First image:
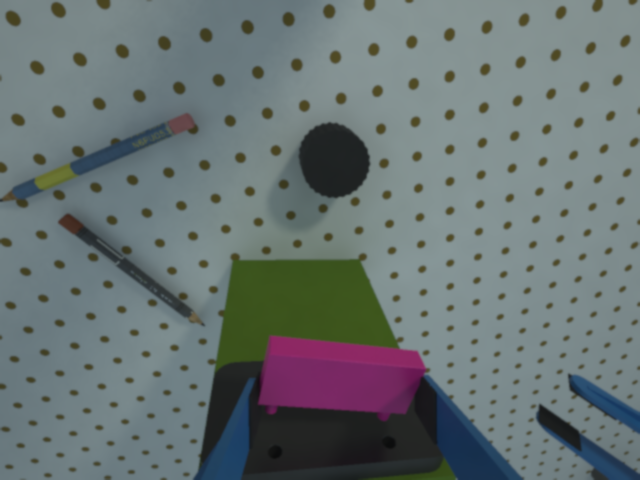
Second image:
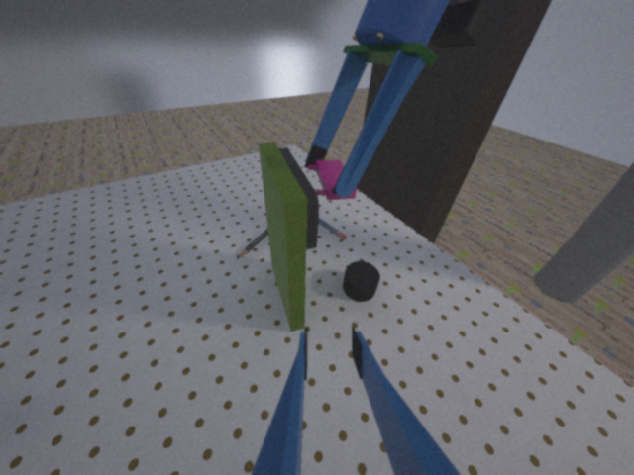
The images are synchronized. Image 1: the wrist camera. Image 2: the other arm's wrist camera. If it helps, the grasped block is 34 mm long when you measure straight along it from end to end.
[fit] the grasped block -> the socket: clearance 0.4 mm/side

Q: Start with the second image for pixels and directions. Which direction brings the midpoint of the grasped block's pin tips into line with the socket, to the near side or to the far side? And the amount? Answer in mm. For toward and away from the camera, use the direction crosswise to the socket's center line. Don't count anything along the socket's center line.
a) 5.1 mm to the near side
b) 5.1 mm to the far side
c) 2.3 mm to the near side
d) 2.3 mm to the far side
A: a
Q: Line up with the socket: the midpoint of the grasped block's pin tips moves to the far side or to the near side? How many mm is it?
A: near side, 5.1 mm
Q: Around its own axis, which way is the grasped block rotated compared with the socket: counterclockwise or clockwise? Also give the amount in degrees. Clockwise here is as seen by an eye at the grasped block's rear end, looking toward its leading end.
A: clockwise, 1°
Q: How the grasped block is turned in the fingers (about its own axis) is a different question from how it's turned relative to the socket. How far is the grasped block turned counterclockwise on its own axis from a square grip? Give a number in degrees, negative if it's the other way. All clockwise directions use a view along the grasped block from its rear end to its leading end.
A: 5
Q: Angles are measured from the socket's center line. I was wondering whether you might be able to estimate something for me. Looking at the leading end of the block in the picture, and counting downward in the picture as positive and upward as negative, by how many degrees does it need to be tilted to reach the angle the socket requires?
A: +4°
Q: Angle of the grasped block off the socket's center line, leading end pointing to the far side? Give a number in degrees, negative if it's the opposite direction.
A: 8
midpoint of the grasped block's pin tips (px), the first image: (327, 413)
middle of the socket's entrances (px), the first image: (333, 446)
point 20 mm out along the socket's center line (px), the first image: (337, 413)
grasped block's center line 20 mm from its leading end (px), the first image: (340, 378)
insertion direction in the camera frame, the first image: [-0.07, 0.89, 0.45]
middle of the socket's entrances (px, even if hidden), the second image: (300, 175)
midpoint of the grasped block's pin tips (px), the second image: (312, 179)
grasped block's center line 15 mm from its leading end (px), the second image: (327, 178)
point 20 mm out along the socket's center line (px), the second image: (321, 173)
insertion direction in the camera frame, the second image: [-0.94, 0.19, -0.27]
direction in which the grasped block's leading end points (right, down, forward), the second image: [-0.98, 0.09, -0.16]
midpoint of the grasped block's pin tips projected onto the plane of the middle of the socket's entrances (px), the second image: (299, 181)
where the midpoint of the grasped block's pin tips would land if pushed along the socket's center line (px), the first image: (325, 432)
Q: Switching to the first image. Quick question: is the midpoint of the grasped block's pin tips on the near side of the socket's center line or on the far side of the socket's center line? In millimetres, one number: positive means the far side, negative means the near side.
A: 5.5
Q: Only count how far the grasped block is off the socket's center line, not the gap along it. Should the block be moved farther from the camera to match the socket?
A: No
